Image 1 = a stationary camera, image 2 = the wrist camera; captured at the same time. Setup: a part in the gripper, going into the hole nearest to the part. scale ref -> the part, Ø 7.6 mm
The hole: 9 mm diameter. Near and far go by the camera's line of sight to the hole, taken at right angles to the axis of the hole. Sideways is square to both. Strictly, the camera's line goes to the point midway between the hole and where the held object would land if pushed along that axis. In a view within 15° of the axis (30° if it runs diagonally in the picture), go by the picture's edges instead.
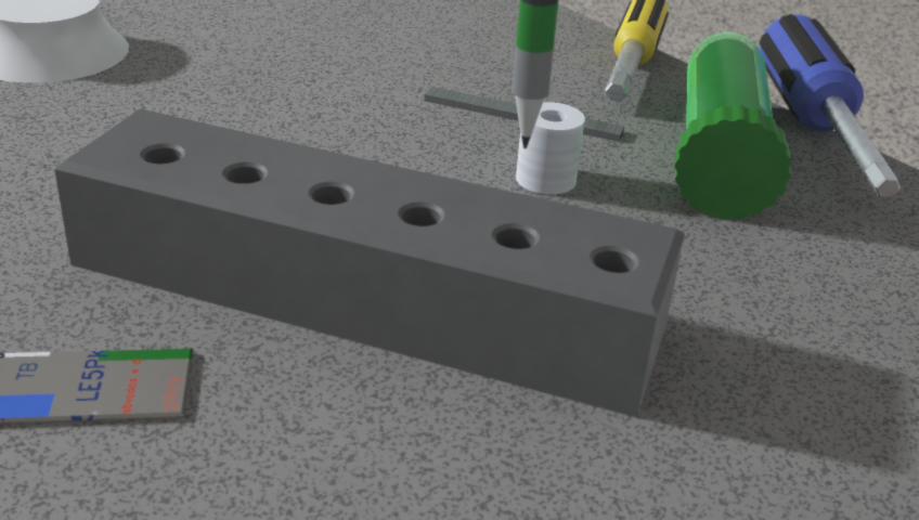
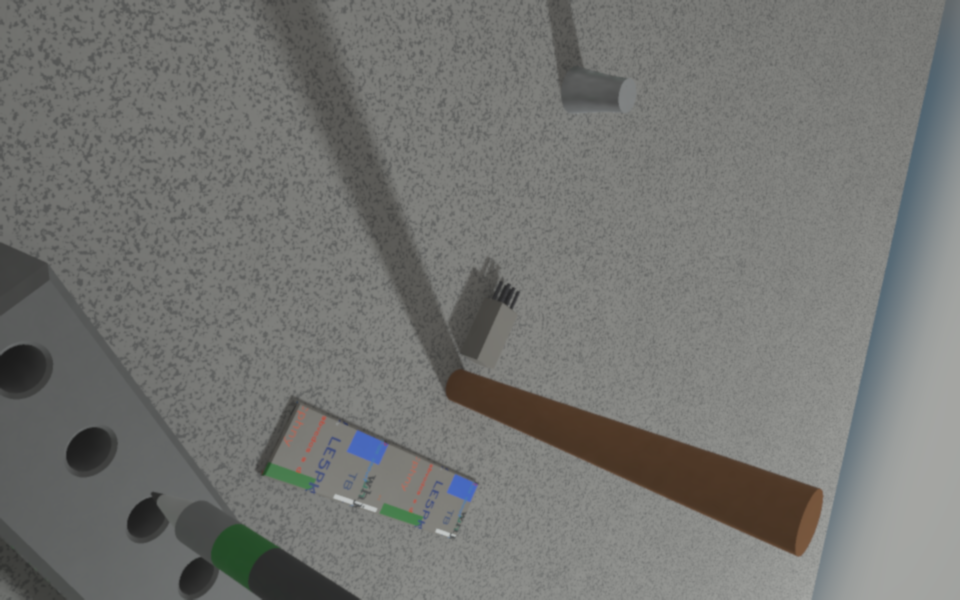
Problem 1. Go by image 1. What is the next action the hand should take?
It's lined up and straight, so slide it straight in.
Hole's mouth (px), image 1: (515, 236)
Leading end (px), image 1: (525, 148)
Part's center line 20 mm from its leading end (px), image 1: (533, 59)
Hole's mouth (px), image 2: (91, 450)
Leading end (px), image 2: (152, 493)
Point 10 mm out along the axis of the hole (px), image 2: (118, 469)
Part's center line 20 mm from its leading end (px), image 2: (220, 538)
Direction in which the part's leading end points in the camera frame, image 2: [-0.77, -0.24, 0.59]
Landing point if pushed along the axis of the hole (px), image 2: (90, 451)
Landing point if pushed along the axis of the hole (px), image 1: (515, 235)

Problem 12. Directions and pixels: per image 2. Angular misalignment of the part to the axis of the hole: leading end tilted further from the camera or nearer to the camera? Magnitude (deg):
0°
